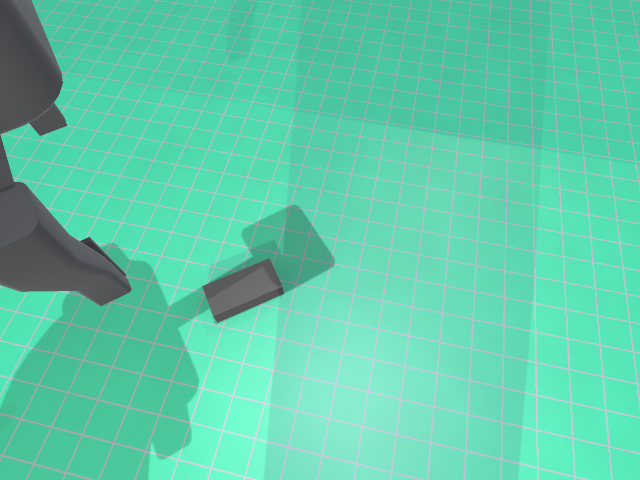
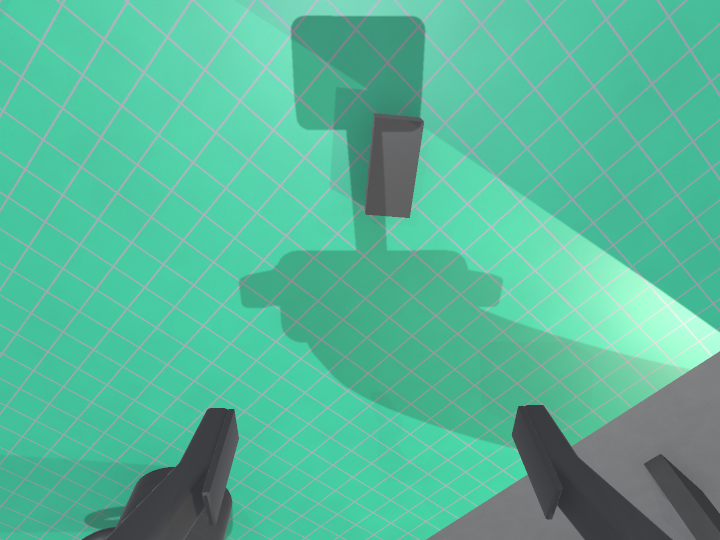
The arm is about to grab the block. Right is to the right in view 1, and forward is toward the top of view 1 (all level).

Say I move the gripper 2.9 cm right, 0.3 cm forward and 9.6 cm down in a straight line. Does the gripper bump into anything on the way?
No.
